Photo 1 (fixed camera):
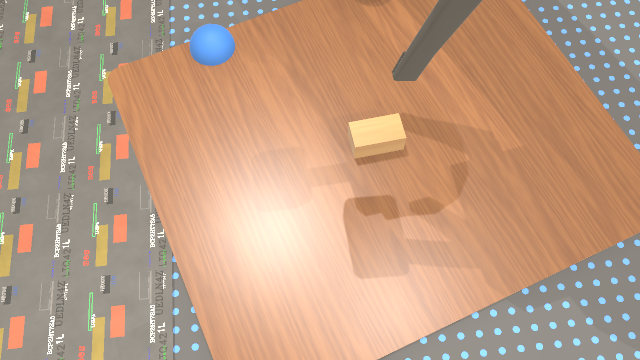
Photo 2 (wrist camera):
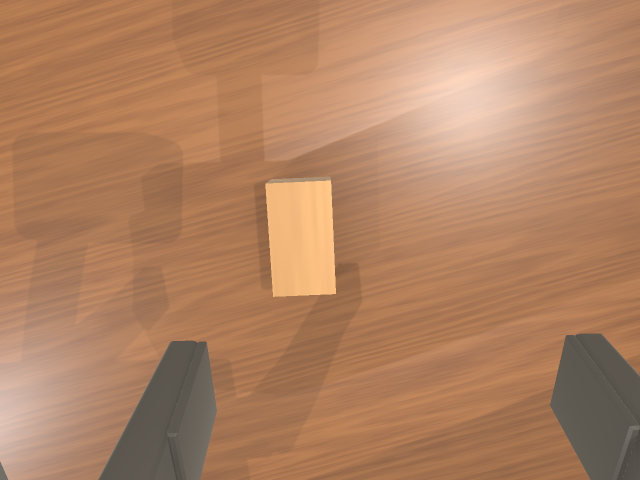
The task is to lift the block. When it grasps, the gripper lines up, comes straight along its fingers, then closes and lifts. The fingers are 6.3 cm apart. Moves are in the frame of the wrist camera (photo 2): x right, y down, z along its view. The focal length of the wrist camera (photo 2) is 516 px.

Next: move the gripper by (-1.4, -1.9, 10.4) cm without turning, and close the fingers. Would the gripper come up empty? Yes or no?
No

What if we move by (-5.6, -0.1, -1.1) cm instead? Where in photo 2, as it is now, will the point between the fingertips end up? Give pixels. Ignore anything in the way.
(45, 382)

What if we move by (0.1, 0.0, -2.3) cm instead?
(407, 415)

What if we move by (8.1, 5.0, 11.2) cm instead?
(551, 426)

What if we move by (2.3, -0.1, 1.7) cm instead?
(479, 348)

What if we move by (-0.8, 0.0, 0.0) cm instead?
(342, 373)

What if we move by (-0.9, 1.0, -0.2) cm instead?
(333, 431)
